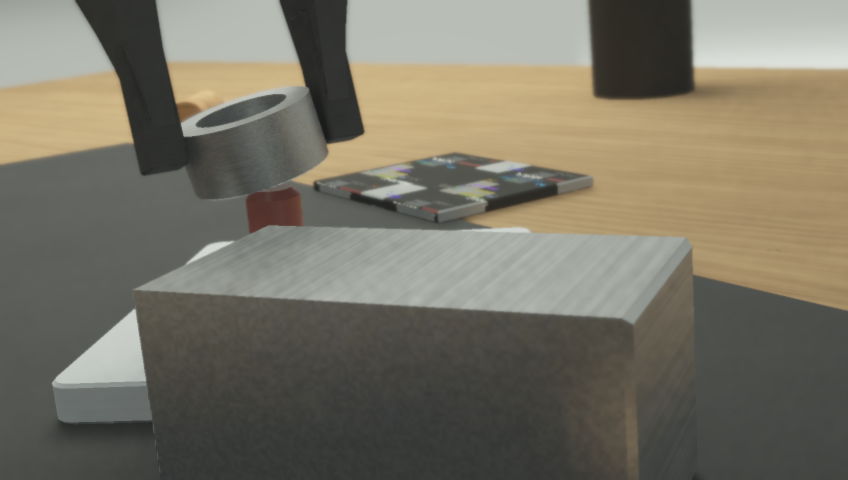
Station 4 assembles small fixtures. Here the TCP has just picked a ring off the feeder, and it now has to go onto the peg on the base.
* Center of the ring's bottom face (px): [262, 172]
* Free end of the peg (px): [271, 187]
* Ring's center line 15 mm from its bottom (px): [241, 113]
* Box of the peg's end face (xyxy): [252, 183, 290, 192]
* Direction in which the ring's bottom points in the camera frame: [0.27, 0.90, 0.33]
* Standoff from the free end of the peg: 3.7 mm
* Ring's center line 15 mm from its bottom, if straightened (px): [255, 109]
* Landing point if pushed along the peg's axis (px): [264, 187]

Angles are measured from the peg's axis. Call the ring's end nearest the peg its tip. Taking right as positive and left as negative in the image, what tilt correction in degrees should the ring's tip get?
-11.9°

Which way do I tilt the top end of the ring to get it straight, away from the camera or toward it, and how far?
Away from the camera, 3.8 degrees

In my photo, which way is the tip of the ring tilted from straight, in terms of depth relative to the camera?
Away from the camera
